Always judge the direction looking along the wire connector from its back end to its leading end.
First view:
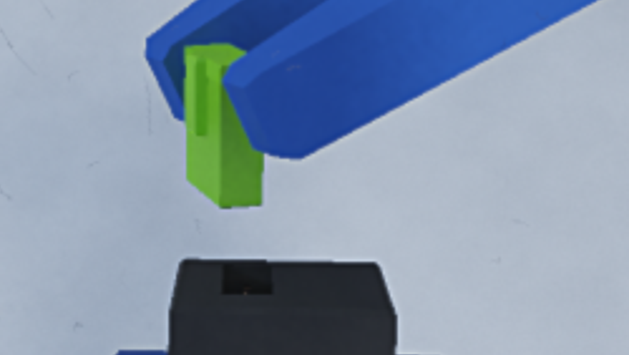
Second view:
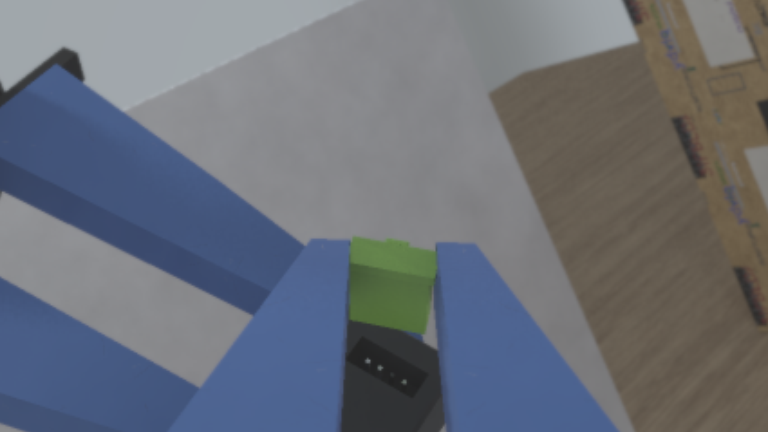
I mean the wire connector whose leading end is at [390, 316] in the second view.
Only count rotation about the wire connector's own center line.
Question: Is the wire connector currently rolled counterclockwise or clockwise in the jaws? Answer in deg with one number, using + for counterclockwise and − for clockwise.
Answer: -11.5

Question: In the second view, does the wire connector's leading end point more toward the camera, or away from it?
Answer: Away
